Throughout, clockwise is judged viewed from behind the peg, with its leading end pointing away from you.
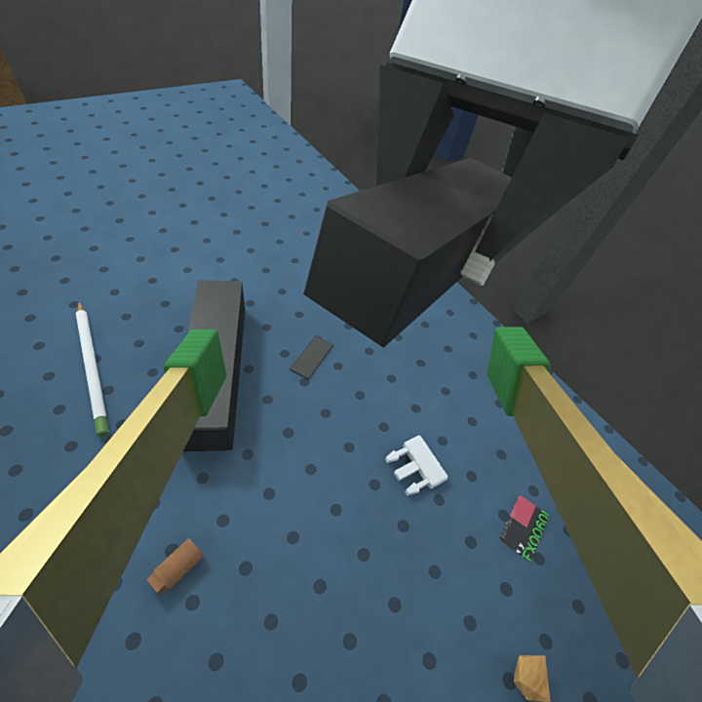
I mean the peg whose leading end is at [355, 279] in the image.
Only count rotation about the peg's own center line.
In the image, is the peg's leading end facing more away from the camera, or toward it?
toward
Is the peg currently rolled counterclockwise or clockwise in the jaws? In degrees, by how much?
5.7° counterclockwise
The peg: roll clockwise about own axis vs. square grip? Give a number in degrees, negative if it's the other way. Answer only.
-5.7
